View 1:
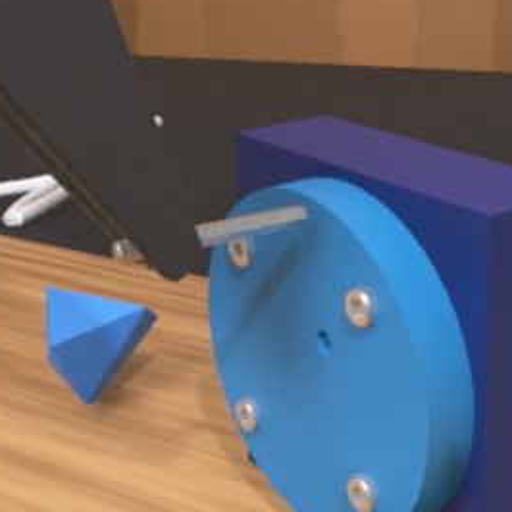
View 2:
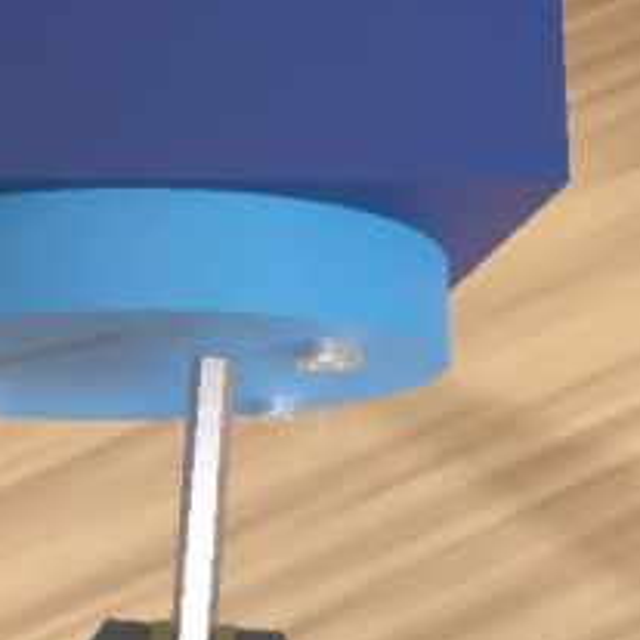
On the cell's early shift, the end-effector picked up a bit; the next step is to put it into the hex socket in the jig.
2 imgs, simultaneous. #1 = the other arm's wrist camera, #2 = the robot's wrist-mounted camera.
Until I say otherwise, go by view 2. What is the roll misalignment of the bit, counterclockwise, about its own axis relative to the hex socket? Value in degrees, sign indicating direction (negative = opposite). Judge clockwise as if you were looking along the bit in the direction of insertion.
4.2

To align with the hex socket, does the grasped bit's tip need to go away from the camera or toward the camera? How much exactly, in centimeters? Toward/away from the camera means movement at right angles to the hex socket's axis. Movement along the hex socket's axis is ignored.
2.36 cm away

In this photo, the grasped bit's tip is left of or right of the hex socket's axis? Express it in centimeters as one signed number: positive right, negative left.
0.17

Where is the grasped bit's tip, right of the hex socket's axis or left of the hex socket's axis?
right
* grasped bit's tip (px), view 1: x=302, y=215
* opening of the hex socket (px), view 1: x=323, y=342
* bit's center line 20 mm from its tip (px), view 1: x=193, y=237
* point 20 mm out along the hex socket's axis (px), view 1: x=225, y=375
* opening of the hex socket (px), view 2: x=195, y=365
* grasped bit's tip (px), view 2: x=213, y=358
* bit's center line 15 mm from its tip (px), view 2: x=200, y=543
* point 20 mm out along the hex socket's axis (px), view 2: x=199, y=572
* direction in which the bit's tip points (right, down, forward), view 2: [0.07, -0.99, 0.11]
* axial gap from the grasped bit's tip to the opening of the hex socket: 0.36 cm
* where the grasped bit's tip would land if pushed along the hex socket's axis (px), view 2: x=212, y=314
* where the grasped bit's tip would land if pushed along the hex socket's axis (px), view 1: x=320, y=210
